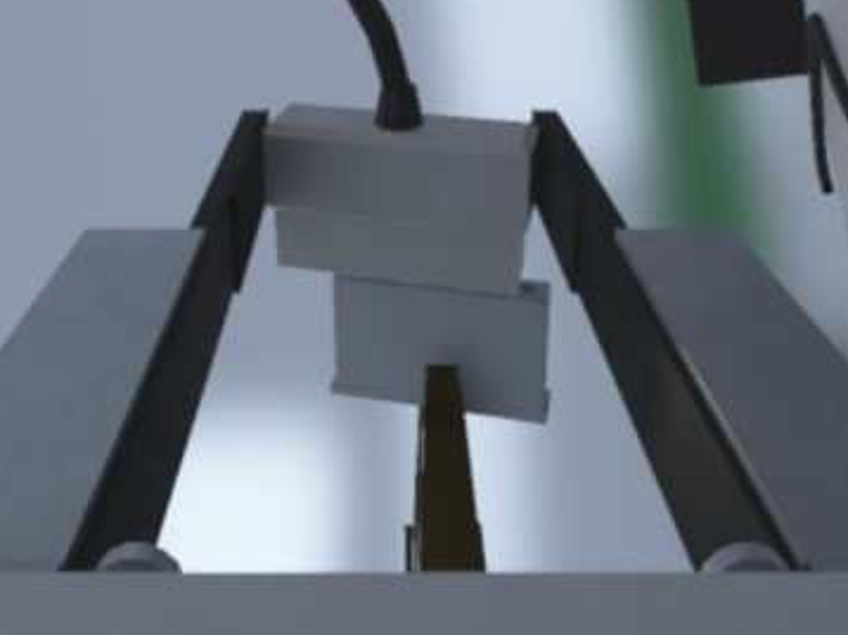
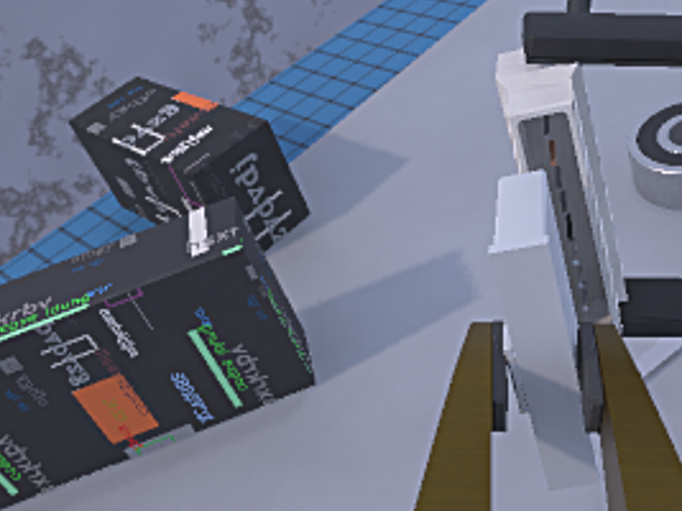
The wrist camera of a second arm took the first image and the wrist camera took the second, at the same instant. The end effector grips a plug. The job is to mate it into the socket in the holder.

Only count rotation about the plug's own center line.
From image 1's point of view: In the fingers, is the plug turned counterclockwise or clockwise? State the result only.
Clockwise
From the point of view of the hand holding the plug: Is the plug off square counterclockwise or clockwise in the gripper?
Counterclockwise
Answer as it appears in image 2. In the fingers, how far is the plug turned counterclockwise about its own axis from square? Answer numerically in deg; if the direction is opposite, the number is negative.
14
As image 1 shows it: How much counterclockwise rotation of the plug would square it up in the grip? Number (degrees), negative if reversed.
14
